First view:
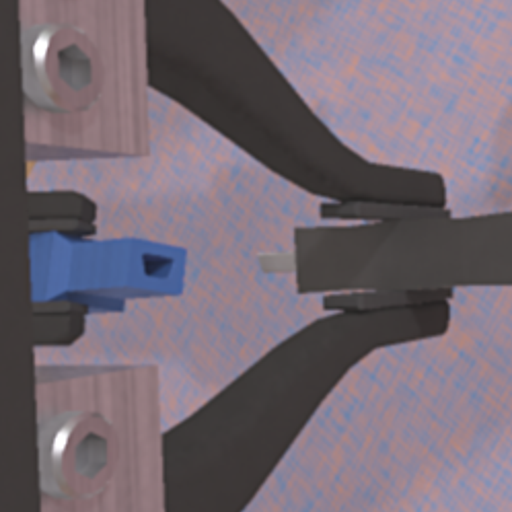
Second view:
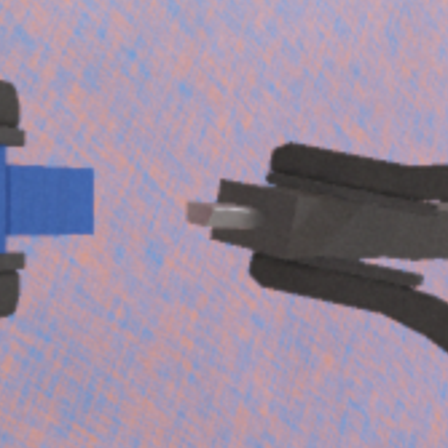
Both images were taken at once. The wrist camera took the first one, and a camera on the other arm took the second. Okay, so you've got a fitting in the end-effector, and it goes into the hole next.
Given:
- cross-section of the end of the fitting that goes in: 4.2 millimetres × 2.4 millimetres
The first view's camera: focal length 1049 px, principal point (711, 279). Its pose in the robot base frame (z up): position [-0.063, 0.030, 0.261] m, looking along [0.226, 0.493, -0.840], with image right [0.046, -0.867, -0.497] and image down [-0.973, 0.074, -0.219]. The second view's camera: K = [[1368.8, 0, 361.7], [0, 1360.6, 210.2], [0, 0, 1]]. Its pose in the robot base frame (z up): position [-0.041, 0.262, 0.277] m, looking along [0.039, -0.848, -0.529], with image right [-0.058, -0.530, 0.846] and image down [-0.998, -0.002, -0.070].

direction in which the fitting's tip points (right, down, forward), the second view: [-0.50, -0.04, -0.87]

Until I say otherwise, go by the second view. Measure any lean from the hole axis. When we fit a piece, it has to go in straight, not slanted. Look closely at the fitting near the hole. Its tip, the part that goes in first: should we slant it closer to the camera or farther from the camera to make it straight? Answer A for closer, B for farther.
A

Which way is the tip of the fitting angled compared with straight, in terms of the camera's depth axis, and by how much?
Away from the camera, 2°

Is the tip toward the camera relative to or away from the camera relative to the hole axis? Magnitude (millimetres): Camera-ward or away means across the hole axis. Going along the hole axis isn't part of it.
toward, 1.2 mm

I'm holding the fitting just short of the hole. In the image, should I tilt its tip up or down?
Down

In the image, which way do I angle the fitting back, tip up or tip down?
Tip down

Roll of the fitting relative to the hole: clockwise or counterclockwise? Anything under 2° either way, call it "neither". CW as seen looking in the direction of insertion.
counterclockwise

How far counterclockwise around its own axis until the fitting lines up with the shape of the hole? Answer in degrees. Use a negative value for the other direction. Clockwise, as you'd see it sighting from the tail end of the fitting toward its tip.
-11
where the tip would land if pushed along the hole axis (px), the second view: (69, 213)
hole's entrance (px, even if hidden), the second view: (60, 201)
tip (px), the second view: (198, 214)
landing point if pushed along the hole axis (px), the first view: (149, 273)
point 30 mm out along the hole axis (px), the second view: (226, 205)
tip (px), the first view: (271, 262)
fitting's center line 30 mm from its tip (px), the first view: (459, 252)

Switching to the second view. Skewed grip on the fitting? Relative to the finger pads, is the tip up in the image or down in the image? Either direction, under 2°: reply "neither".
neither
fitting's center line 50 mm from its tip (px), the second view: (406, 227)
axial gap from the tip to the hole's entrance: 22.4 mm
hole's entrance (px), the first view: (157, 266)
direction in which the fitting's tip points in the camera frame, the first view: [-0.88, 0.03, 0.47]

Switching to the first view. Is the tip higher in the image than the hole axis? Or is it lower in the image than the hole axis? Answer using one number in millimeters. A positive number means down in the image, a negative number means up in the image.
0.8
